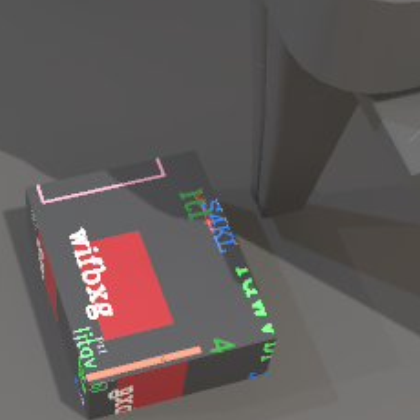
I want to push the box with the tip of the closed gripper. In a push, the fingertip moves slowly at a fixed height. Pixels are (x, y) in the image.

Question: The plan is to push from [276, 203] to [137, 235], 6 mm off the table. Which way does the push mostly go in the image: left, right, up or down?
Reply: left

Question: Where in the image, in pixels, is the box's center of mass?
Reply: [144, 280]

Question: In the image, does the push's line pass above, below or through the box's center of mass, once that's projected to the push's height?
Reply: Above it

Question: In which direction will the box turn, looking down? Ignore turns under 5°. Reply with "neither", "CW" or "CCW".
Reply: CCW
